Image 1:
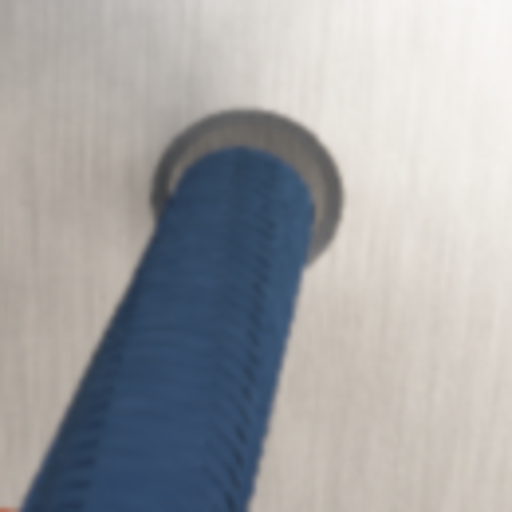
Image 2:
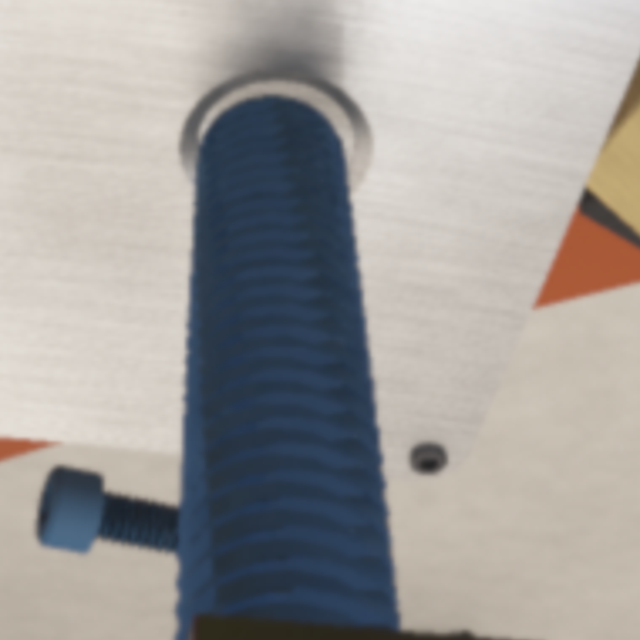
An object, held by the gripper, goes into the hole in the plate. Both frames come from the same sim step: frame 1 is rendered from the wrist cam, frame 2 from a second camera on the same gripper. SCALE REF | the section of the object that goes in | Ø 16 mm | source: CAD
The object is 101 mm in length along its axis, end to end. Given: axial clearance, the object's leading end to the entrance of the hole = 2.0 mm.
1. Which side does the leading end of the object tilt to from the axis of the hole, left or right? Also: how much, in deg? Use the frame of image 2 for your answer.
left, 1 degree

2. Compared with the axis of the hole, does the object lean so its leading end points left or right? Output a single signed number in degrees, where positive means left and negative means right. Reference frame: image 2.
+1

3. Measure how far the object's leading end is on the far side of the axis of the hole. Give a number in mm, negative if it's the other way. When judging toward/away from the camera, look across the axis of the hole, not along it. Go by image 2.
-0.6

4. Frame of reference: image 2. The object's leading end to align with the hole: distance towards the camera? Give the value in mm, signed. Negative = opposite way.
-0.6

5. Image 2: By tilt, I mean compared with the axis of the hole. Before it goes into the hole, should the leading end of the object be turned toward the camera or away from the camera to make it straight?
toward

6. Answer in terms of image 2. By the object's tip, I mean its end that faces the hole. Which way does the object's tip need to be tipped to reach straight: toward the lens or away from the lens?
Toward the lens, by 7°.
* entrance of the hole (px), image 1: (247,200)
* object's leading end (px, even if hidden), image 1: (242,212)
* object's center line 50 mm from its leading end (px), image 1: (164,435)
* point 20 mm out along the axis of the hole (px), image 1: (247,272)
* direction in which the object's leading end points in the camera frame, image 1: [0.17, -0.50, 0.85]
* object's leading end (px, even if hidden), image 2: (270,156)
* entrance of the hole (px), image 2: (276,150)
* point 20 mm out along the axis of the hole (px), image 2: (276,267)
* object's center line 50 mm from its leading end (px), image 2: (282,464)
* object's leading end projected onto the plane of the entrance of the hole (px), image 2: (270,145)
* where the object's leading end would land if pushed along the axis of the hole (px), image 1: (242,206)
